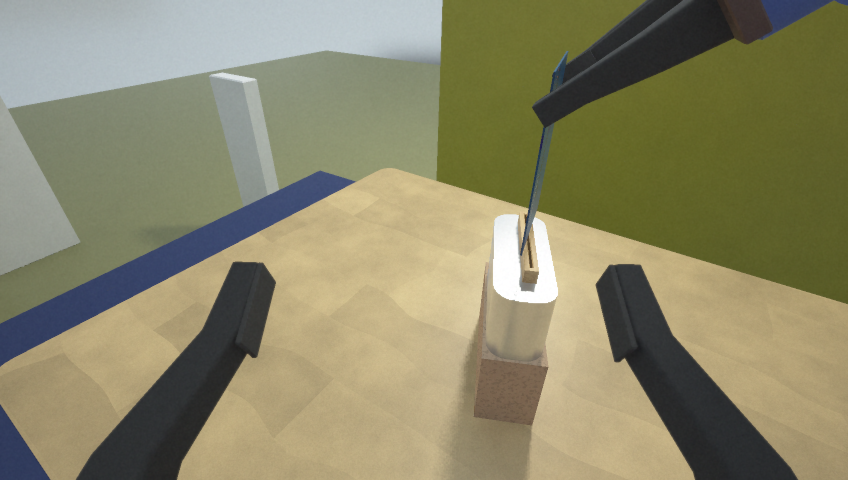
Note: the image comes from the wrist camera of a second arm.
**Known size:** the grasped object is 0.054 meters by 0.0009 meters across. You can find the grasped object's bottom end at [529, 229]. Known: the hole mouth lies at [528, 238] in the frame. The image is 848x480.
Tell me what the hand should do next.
Roll the grasped object 13 degrees counterclockwise, as seen from its top. Then slide it straight in.
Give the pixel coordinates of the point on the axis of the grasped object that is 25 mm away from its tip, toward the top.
[537, 188]
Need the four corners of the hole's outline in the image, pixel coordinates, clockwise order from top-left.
[524, 214], [526, 215], [532, 266], [530, 266]
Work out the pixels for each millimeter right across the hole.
1.9
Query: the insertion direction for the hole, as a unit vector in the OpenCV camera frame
[-0.01, 0.83, 0.55]
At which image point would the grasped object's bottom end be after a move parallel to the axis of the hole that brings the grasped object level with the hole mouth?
[528, 238]
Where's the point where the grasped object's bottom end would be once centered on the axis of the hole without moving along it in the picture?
[529, 229]
